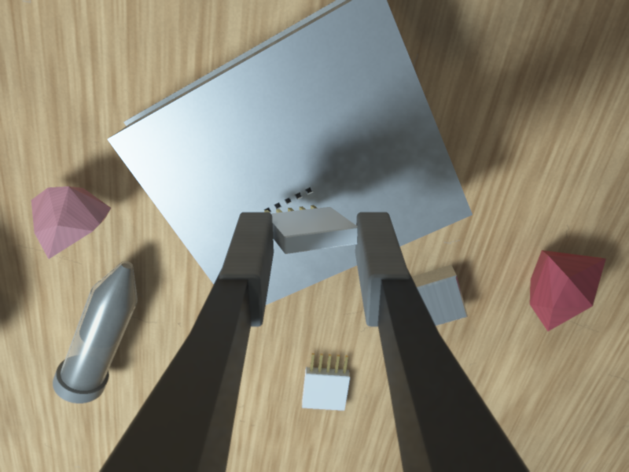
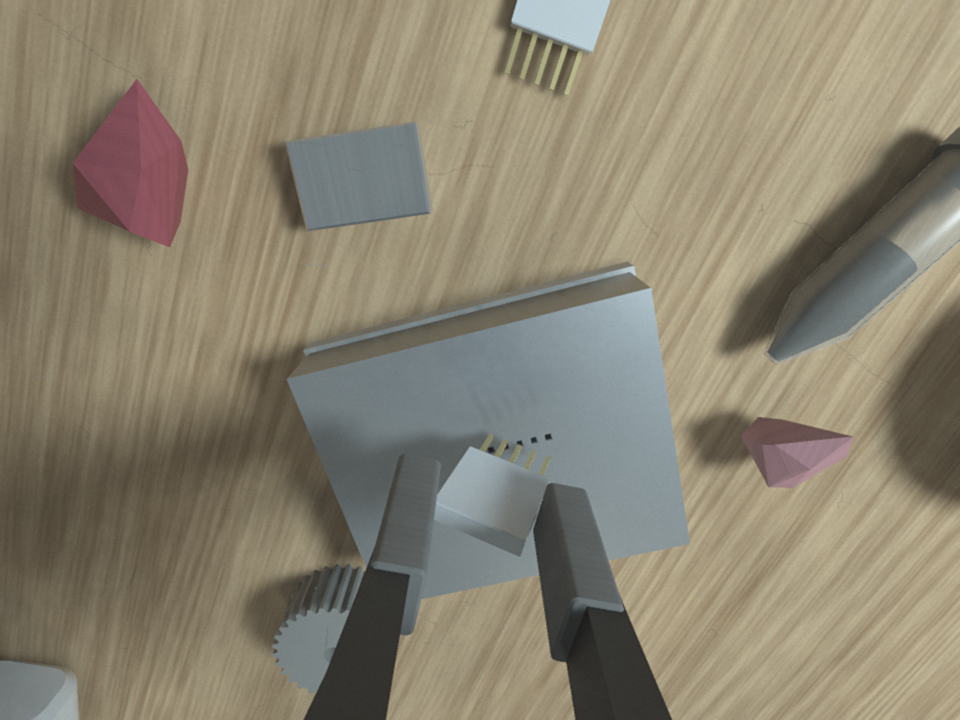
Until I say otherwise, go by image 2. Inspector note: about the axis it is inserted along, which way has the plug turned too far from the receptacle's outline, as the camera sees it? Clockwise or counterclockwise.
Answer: clockwise
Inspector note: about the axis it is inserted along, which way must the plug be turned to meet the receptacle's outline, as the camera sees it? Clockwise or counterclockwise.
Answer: counterclockwise
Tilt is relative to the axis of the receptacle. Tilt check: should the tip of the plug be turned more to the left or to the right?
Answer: left
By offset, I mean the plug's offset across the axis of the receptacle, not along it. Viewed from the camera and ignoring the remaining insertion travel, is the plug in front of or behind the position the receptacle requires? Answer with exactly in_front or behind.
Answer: in_front
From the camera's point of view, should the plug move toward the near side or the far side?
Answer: Toward the far side.
